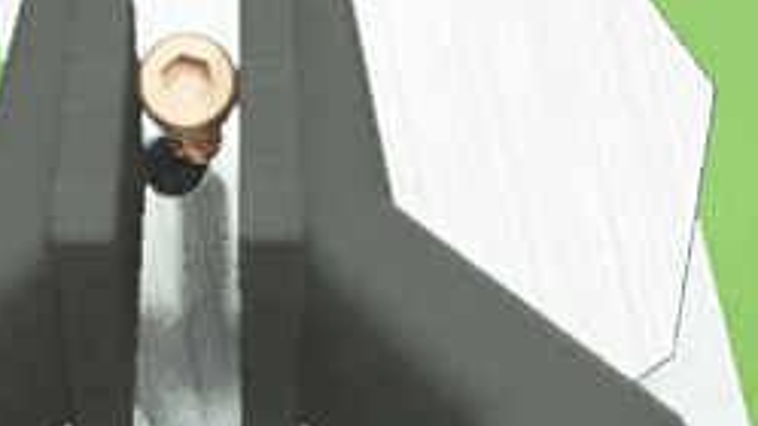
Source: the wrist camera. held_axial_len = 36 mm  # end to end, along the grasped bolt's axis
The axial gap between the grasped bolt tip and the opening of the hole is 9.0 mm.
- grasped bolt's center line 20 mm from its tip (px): (192, 108)
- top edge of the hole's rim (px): (174, 132)
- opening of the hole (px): (174, 163)
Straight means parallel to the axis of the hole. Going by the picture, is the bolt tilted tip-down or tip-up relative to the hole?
tip-up
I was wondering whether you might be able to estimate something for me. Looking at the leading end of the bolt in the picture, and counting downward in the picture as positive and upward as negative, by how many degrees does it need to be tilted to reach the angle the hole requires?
+3°
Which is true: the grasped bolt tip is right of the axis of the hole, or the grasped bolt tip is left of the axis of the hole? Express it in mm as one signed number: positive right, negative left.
3
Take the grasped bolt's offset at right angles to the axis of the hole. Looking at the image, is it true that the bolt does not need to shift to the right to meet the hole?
Yes
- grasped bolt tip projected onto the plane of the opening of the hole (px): (200, 154)
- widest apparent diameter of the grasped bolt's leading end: 52 px
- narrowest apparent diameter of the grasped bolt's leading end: 51 px
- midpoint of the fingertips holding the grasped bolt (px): (189, 81)
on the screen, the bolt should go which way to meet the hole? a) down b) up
a
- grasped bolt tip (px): (198, 138)
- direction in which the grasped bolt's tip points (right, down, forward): [0.02, 0.17, 0.99]
